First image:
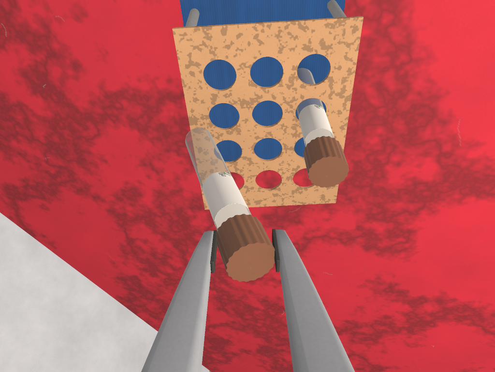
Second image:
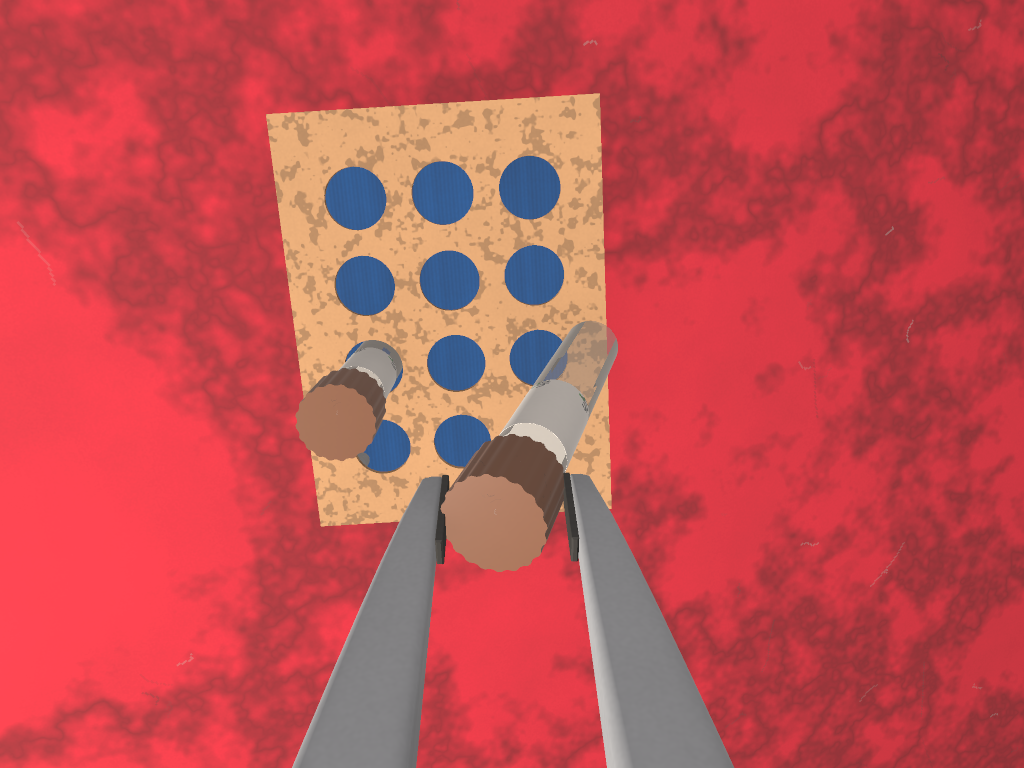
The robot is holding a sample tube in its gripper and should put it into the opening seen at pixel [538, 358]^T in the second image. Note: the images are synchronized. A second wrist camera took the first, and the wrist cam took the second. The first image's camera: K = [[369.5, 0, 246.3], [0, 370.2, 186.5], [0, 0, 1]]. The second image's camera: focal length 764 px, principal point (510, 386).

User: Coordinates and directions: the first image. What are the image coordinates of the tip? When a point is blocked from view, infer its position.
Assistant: (198, 139)
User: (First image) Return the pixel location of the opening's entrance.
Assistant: (224, 116)
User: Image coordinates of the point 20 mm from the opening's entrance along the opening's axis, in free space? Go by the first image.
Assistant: (222, 138)
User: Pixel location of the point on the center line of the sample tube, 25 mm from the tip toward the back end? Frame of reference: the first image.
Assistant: (208, 163)
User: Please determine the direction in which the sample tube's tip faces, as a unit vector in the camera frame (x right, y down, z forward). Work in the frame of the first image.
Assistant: [-0.30, -0.54, 0.79]
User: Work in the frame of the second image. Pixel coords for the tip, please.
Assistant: (592, 345)
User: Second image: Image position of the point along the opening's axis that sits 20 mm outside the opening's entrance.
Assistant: (542, 376)
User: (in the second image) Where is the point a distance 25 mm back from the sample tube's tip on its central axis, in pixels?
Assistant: (573, 379)
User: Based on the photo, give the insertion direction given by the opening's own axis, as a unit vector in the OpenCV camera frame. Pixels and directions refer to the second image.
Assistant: [-0.01, -0.25, 0.97]
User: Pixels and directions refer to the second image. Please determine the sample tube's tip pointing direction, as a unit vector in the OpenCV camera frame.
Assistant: [0.26, -0.35, 0.90]
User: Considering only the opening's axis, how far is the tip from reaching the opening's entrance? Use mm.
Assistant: 11.2 mm
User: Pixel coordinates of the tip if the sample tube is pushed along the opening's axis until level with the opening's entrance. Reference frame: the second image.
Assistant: (587, 336)
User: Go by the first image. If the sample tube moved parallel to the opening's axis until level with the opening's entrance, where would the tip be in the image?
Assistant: (199, 126)
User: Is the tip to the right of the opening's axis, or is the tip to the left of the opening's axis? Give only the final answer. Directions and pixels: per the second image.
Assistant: right
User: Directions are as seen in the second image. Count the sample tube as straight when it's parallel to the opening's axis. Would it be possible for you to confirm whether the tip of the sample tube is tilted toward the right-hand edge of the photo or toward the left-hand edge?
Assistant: It is tilted toward the right-hand edge.
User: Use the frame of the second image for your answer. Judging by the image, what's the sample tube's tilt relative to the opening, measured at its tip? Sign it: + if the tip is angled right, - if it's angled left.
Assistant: 16°
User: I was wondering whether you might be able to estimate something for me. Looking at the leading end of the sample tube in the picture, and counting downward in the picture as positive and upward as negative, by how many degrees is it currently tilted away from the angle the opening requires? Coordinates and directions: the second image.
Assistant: -7°
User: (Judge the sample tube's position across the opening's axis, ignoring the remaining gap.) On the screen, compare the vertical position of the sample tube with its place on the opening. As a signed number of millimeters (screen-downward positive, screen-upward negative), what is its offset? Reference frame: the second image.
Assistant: -5.9 mm
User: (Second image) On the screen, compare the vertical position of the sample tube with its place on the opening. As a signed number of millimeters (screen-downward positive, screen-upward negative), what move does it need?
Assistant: +5.9 mm
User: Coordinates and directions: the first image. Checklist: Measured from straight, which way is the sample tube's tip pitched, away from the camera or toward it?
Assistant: The tip is pitched 9° away from the camera.
